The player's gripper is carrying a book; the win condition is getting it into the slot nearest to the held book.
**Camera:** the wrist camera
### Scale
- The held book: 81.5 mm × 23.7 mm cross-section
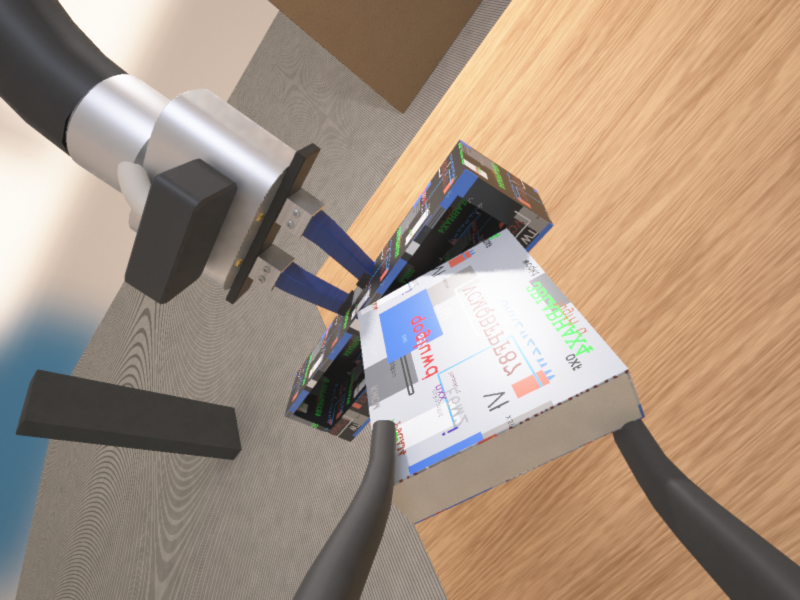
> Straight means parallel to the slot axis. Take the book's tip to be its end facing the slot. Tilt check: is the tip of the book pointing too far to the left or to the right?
left
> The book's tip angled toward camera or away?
away
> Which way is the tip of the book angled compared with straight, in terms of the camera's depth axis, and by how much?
Away from the camera, 5°
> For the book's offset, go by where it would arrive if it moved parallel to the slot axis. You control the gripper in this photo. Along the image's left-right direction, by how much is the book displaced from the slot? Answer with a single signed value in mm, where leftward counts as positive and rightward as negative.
-5 mm
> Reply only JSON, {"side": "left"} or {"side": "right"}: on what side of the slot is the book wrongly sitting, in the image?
{"side": "right"}
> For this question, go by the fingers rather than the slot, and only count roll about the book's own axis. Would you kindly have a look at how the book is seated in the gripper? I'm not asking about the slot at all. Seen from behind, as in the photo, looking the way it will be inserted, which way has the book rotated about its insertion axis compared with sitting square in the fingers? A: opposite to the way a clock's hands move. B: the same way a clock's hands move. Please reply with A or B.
A
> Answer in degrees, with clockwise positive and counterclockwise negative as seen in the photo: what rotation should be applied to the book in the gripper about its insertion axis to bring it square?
+27°
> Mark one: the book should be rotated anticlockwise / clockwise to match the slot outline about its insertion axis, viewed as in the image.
anticlockwise
